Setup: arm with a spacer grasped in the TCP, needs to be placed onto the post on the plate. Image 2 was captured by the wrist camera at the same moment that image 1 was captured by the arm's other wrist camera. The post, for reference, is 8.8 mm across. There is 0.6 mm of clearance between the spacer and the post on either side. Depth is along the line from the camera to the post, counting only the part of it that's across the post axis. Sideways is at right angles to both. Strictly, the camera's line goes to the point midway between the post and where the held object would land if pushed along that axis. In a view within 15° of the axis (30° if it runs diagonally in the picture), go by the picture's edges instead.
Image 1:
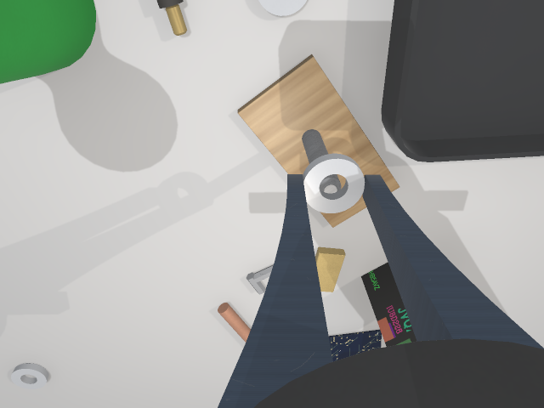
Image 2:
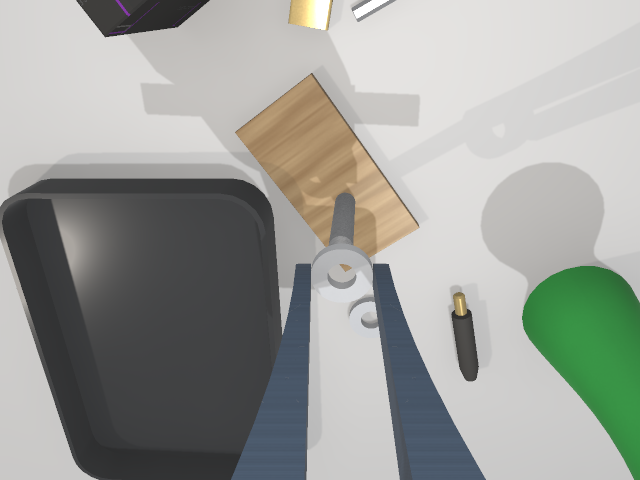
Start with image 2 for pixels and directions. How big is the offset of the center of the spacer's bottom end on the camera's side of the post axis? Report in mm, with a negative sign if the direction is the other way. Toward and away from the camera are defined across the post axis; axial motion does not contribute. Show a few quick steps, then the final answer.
Image 2: leading end at [342, 270], post at [340, 249]
Image 1: leading end at [331, 181], post at [330, 190]
Let g be the gap along the axis, d the offset away from image 2's camera, and s the offset to the right in image 2
s ≈ 1.2 mm
In image 2 it looks 7.1 mm out along the axis: 0.45 g + 0.89 d - 0.01 s = 7.1
In image 1 it looks -3.0 mm out along the axis: 0.55 g - 0.76 d - 0.35 s = -3.0
Solving: g = 3.7 mm, d = 6.1 mm
Final answer: -6.1

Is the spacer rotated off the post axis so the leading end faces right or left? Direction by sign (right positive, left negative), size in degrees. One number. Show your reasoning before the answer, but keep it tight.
Leading end at [342, 270]
10 mm back along its center line: [341, 285]
If it were straight, that would be at [340, 284]
The difference has a component of 0.7 px right
At about 3.0 px/mm, that's 0.7 / 3.0 = 0.2 mm
Its back end leans asin(0.2 / 10) = 1° that way, so its leading end points left
Final answer: -1

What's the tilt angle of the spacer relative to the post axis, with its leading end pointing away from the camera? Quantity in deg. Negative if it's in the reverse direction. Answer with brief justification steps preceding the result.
If it were straight, the spacer would be seen about 29° from end-on
It's seen about 30° from end-on
Its back end leans 30 - 29 = 1° away from the camera, so its leading end points towards the camera
Final answer: -1

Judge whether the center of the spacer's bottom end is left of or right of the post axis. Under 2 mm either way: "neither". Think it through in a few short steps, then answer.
Leading end at [342, 270], post at [340, 249]
Gap along the axis ≈ 3.7 mm
Pushed straight on, it lands at [342, 265]
Its miss has a component of 3.4 px right
Scale that way ≈ 2.82 px/mm
Offset = 3.4 / 2.82 = 1.2 mm
Final answer: neither
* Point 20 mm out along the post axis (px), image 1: [341, 221]
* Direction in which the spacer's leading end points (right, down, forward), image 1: [-0.05, -0.52, 0.85]
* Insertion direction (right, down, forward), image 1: [-0.07, -0.54, 0.84]
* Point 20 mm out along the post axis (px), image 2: [337, 277]
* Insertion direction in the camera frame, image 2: [0.08, -0.43, 0.90]
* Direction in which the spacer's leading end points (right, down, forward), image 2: [0.06, -0.45, 0.89]
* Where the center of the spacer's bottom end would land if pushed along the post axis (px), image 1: [329, 175]
